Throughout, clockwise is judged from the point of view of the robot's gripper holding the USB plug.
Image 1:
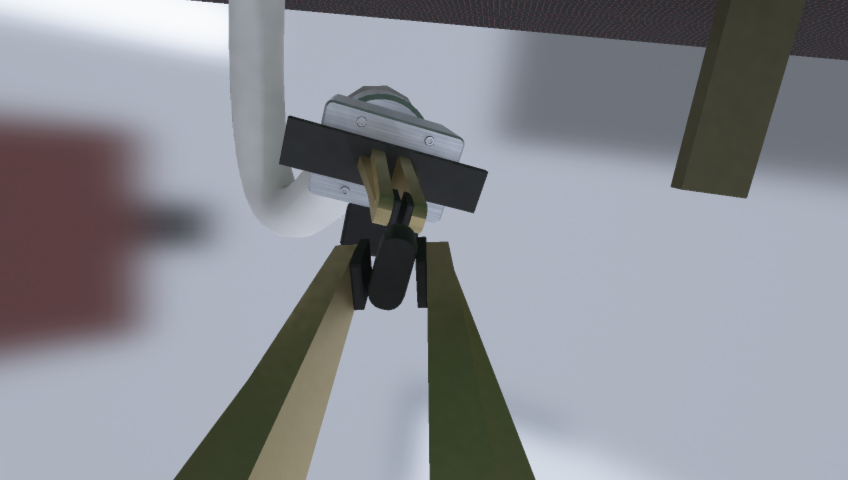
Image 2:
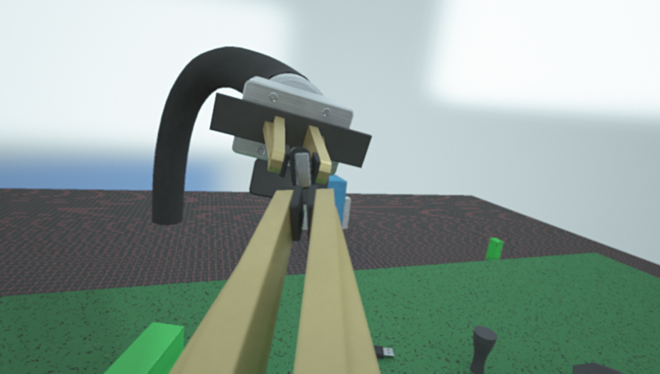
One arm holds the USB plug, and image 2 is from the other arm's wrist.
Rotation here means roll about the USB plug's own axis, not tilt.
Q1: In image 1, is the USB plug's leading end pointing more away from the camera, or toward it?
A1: away

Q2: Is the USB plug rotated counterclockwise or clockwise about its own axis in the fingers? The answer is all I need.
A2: clockwise

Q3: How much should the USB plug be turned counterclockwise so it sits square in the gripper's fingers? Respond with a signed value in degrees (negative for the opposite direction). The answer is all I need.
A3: 18
